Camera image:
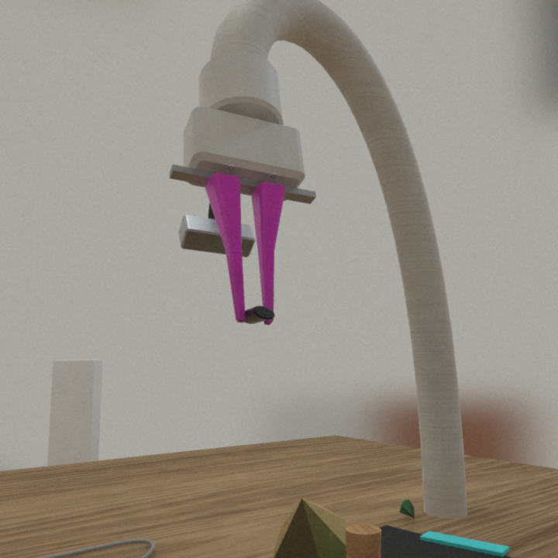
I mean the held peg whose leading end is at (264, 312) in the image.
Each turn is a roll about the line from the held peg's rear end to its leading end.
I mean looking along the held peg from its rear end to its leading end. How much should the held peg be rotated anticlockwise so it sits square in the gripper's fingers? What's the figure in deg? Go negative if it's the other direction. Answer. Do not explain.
-11.6
